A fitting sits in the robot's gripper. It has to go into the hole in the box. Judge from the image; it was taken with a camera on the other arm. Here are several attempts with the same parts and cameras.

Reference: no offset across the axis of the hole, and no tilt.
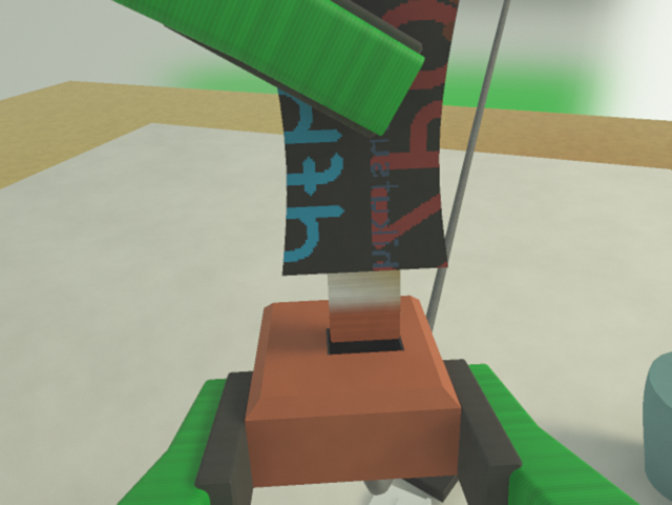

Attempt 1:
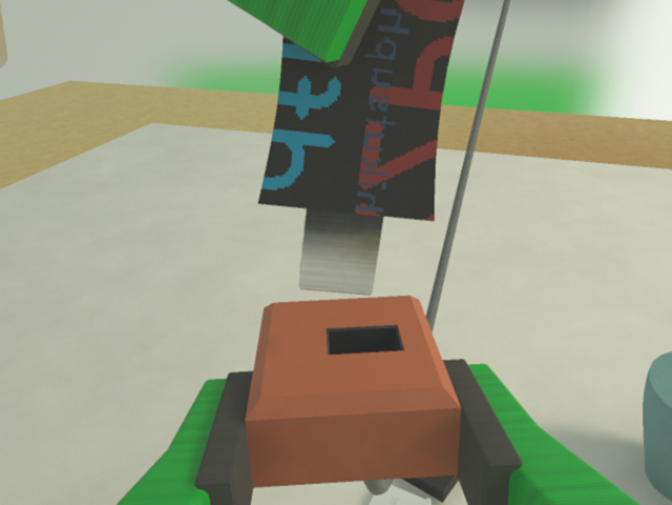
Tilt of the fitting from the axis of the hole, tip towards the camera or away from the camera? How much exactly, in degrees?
Towards, 2°

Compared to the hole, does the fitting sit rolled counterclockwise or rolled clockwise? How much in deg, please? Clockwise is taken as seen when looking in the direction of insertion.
0°

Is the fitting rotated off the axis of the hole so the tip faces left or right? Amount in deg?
Left, 9°

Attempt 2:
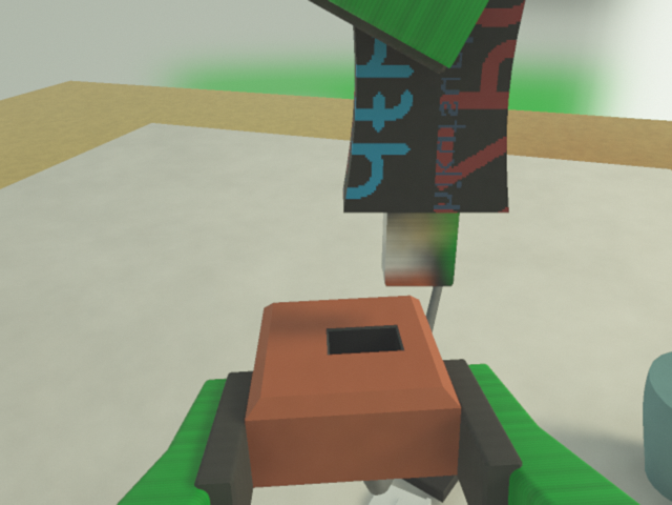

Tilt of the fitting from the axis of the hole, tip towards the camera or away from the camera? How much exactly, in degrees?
0°

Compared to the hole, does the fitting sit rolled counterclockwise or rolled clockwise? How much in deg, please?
Clockwise, 2°

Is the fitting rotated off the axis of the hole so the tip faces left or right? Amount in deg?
Left, 2°
